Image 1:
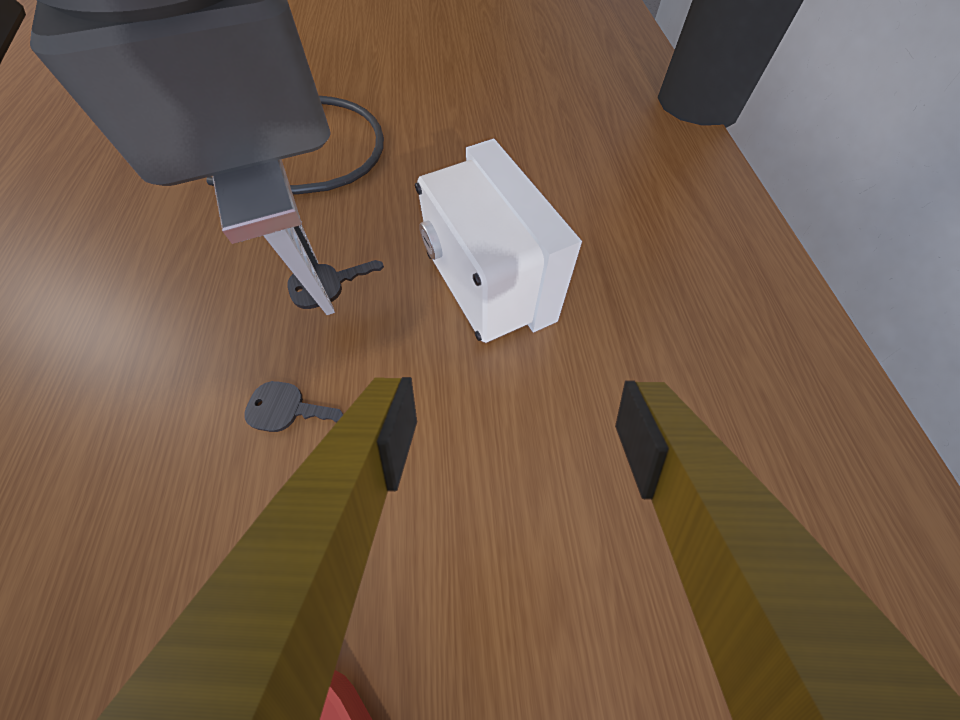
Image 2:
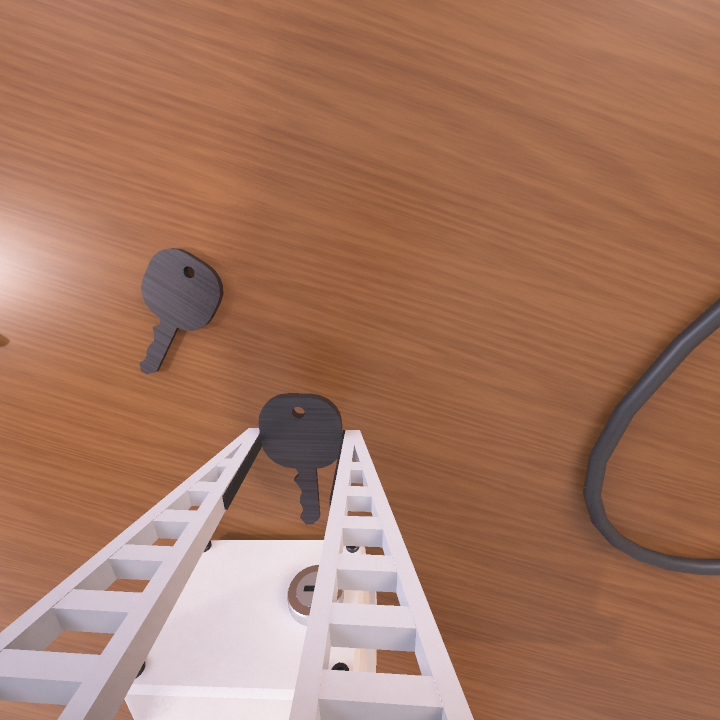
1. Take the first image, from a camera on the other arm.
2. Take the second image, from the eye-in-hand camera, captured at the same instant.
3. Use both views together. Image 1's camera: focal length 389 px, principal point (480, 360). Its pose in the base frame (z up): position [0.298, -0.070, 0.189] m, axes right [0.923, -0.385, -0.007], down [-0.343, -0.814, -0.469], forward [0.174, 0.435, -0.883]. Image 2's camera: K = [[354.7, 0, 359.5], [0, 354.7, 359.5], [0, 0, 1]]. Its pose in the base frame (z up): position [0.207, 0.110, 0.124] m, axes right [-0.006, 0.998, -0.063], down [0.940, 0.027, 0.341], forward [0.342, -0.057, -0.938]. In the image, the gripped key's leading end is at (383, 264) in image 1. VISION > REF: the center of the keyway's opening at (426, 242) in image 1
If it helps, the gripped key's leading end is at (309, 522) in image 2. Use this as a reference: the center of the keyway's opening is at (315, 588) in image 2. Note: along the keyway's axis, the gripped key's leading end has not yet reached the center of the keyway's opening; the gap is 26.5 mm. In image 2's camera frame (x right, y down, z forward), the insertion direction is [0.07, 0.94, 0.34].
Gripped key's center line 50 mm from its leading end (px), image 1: (290, 293)
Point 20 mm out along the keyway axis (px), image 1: (392, 254)
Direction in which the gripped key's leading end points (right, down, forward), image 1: [0.91, -0.35, 0.20]
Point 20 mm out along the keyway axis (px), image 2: (308, 547)
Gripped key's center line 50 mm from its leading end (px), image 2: (298, 396)
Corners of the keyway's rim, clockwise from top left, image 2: (304, 585), (326, 585), (325, 591), (303, 591)
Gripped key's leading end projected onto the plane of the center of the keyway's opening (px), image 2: (317, 577)
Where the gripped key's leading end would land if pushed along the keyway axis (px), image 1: (427, 247)
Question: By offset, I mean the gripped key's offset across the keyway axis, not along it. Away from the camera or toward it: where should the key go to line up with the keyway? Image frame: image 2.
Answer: Toward it
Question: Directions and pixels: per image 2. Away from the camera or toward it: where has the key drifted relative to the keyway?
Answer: Away from it
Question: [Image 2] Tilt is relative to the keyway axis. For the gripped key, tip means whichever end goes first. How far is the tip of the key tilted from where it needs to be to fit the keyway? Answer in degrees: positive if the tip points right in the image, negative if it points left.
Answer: -2°
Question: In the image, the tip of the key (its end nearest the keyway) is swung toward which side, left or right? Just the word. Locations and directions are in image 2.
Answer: left
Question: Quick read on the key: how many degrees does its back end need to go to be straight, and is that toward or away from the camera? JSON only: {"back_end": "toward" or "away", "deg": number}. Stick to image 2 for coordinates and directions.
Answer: {"back_end": "away", "deg": 2}
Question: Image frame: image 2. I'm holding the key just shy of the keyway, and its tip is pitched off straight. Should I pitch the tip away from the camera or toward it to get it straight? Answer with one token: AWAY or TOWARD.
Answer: TOWARD
